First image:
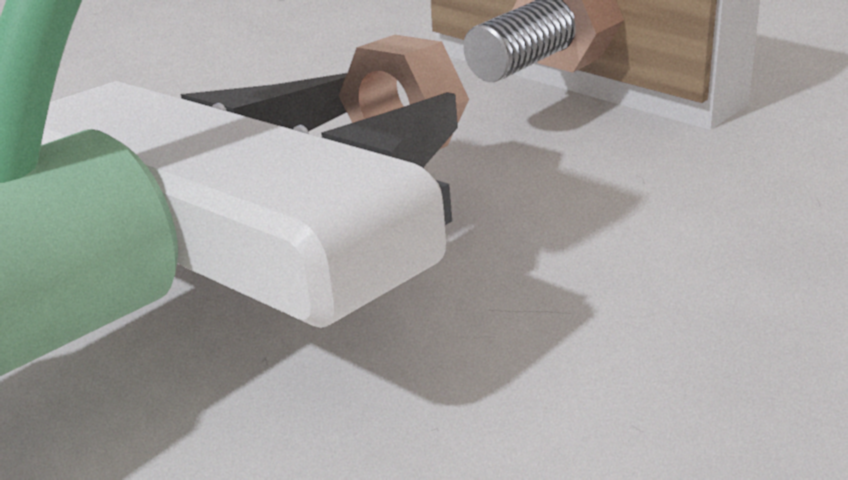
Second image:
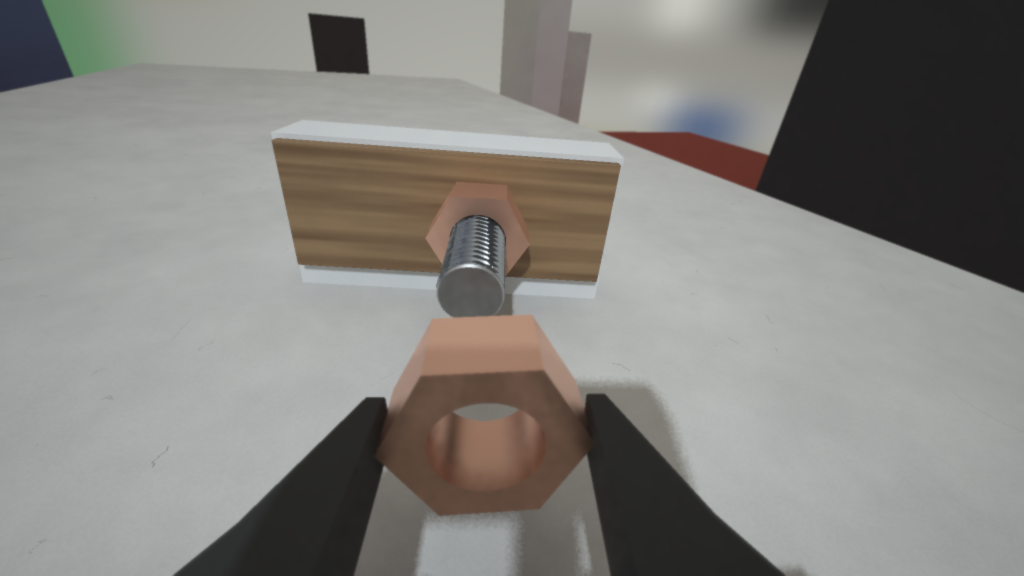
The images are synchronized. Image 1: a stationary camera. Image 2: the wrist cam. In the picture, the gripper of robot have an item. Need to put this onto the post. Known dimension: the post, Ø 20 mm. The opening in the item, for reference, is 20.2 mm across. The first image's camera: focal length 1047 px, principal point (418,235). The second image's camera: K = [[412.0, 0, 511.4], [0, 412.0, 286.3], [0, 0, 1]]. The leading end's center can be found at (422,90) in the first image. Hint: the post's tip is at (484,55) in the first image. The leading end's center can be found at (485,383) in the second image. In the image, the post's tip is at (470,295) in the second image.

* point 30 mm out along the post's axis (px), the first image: (421,84)
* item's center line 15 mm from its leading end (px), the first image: (388,103)
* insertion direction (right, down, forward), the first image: [0.68, -0.41, 0.61]
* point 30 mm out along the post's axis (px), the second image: (460,368)
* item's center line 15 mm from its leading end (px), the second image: (486,440)
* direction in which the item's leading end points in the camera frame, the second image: [-0.07, -0.44, 0.89]
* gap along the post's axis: 35.8 mm
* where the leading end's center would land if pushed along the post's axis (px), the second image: (490,291)
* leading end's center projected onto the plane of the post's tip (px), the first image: (497,54)
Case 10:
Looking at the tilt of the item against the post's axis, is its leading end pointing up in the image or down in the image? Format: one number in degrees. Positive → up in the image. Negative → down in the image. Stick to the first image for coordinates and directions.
-2.7
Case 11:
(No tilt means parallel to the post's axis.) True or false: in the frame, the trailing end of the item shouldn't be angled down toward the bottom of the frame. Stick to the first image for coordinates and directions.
False
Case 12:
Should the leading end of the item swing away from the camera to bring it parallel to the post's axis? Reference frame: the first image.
no
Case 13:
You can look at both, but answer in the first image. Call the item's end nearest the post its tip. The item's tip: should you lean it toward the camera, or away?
toward
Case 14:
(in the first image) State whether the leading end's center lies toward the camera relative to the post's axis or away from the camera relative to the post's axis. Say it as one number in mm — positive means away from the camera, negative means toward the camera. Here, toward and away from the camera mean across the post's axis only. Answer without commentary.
-5.7
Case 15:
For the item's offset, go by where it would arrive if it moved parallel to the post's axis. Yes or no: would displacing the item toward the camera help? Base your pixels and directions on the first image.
No
